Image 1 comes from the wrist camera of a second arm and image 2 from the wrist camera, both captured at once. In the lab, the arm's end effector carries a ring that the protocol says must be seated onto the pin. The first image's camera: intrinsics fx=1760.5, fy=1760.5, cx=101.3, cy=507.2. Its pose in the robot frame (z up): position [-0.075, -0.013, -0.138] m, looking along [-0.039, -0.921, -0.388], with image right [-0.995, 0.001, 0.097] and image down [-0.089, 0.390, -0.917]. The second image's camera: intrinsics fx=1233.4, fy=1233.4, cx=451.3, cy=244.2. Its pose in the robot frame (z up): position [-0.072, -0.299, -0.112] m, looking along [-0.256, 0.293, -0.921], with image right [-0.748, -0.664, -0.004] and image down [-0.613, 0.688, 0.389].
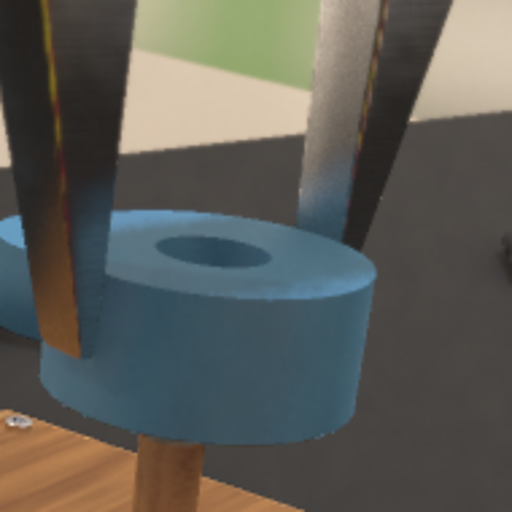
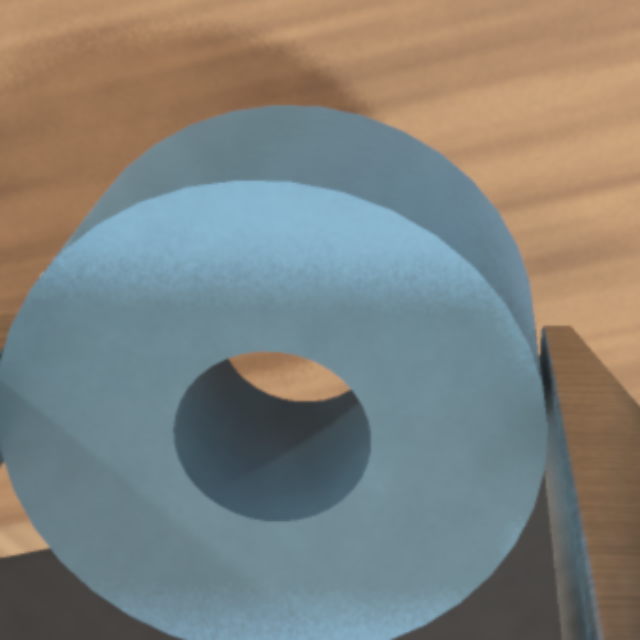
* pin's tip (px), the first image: [173, 433]
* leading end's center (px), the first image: [196, 388]
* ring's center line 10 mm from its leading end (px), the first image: [205, 321]
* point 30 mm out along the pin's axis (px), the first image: [197, 230]
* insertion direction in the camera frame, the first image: [-0.10, 0.92, 0.39]
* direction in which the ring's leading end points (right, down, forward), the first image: [-0.09, 0.92, 0.39]
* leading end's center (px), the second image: [301, 328]
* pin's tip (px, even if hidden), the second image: [305, 265]
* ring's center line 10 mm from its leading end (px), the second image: [288, 379]
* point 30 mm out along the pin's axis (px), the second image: [261, 420]
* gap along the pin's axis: 7.8 mm
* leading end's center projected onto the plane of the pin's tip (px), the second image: [310, 293]
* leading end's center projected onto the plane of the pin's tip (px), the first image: [190, 440]
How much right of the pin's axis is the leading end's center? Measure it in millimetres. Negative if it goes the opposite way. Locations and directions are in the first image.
2.6
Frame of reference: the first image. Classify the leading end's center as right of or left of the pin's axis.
right
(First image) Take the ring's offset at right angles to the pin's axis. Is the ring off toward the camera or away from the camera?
toward the camera
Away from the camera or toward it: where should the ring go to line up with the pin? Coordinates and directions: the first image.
Away from it
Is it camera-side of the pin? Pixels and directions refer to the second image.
No.
